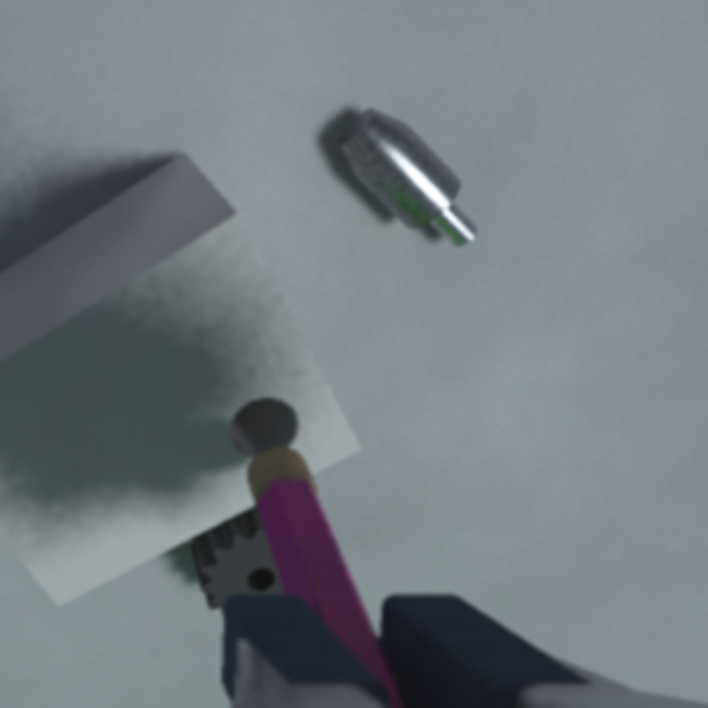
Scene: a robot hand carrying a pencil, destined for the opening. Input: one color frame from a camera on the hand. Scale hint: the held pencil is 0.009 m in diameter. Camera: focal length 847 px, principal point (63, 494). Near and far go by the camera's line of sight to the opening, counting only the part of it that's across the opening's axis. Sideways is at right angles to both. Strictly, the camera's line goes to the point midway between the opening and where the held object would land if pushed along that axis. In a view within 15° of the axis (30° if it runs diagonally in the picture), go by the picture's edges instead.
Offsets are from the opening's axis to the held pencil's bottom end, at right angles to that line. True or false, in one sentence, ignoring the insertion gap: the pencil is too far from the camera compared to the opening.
True, it is too far from the camera.
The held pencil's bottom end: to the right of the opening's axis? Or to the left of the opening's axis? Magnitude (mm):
left, 1.0 mm
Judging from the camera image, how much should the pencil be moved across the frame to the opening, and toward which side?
1.0 mm toward the right
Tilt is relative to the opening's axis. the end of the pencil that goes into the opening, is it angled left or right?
right
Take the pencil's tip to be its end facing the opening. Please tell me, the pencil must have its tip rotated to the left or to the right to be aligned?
To the left.
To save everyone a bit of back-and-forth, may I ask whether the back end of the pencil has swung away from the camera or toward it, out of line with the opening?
Away
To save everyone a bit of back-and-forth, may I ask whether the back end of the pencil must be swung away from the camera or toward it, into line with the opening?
Toward
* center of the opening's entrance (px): (264, 429)
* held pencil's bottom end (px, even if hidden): (275, 468)
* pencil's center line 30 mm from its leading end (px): (326, 605)
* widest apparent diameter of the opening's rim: 69 px
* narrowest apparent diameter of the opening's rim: 58 px
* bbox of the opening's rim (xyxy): [230, 398, 297, 458]
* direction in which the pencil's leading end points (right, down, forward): [0.00, -0.57, 0.82]
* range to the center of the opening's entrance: 13.8 cm
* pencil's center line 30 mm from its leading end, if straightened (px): (330, 587)
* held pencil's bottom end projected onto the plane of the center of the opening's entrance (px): (262, 440)
